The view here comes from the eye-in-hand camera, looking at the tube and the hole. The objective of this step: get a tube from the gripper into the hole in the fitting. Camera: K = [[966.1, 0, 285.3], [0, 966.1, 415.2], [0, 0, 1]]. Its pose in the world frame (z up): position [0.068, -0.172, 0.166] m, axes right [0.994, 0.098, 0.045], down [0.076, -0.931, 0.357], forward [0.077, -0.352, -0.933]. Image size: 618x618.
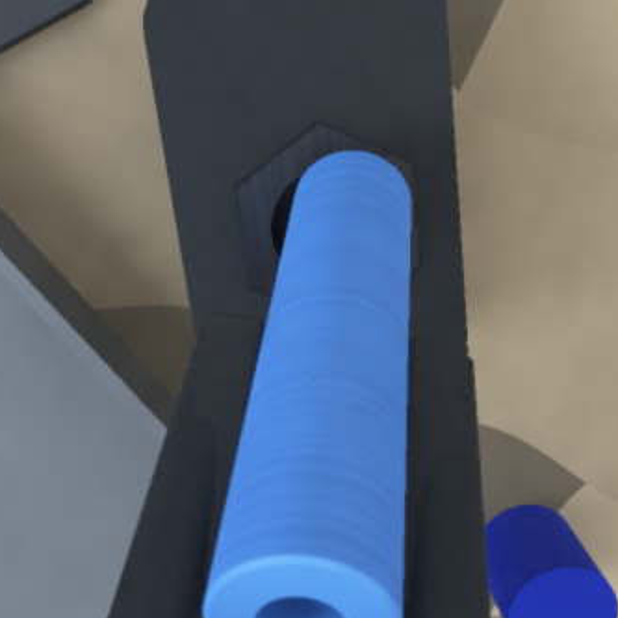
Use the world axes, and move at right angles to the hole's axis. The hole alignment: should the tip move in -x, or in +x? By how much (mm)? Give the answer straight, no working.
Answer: -x, 1.8 mm

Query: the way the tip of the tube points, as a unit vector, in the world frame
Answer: [0.12, 0.33, -0.94]

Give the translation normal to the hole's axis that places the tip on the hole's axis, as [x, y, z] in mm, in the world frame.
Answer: [-1.8, -4.4, 0.0]

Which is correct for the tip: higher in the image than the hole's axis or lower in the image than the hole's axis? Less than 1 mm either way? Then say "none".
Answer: higher

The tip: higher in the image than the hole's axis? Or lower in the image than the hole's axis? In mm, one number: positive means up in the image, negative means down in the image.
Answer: 4.2

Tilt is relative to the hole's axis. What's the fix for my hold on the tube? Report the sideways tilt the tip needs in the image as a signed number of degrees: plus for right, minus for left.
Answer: -9°

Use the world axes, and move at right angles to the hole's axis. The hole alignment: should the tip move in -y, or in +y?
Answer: -y

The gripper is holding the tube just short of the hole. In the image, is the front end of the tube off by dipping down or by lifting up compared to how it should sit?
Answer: up

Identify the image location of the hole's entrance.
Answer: (330, 227)

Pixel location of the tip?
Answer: (352, 205)

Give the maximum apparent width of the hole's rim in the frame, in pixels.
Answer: 120 px

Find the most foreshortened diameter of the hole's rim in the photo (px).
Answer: 116 px

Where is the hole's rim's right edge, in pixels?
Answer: (388, 227)

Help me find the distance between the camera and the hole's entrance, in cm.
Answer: 13.8 cm

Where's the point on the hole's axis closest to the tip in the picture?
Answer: (335, 237)

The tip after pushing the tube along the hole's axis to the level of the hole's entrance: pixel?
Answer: (346, 197)

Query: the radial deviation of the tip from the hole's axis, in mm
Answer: 4.7 mm
